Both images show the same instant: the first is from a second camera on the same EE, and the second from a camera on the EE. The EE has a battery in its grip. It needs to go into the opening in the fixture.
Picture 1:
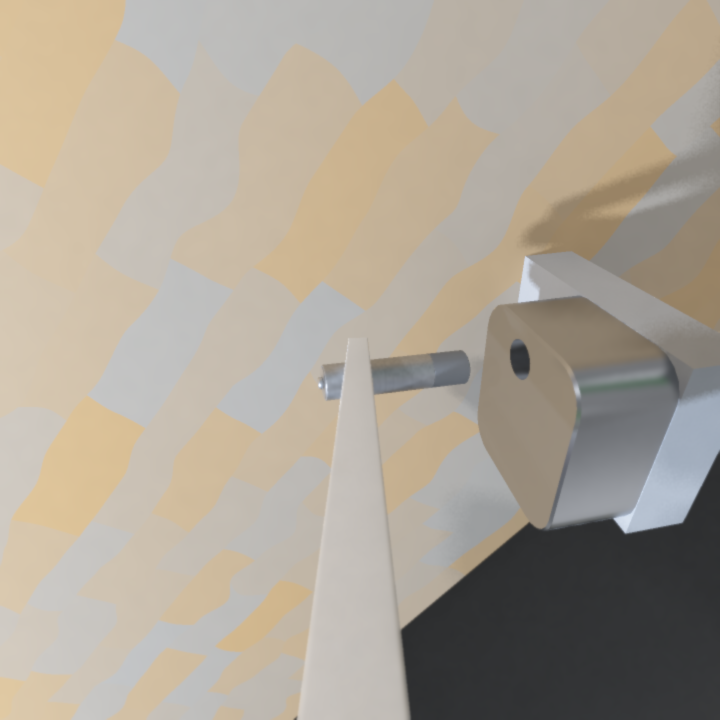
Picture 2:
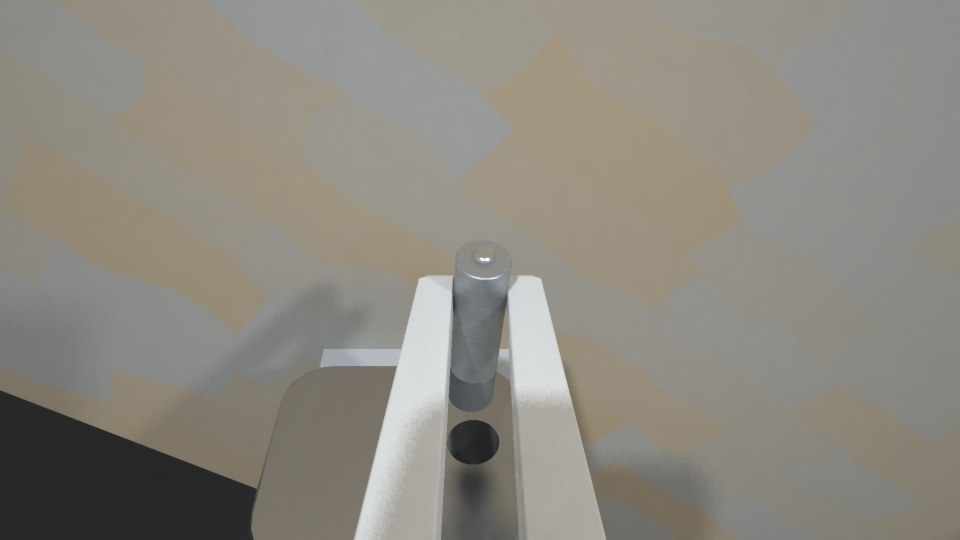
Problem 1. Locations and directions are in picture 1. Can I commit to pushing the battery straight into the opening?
No. Swing the battery's tail end 5° further from the camera, pivoting on its tip. Shift the battery 1 mm nearer to the camera. Then push it straight in.
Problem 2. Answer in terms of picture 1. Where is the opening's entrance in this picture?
[519, 359]
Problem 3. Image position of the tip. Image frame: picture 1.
[463, 366]
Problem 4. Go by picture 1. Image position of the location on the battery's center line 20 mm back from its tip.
[401, 373]
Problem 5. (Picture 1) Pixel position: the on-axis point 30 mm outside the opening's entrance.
[426, 371]
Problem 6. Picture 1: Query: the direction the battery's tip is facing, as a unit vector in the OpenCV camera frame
[0.97, -0.10, 0.21]
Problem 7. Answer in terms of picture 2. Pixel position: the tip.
[470, 393]
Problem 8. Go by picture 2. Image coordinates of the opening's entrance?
[473, 441]
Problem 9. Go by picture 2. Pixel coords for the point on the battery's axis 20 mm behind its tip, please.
[475, 339]
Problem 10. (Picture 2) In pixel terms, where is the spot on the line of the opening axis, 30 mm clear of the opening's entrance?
[472, 362]
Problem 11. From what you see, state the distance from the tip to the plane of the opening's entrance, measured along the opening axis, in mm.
18
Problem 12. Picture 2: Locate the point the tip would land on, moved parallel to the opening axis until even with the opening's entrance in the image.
[471, 438]
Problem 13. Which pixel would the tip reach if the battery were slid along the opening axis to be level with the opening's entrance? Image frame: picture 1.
[518, 359]
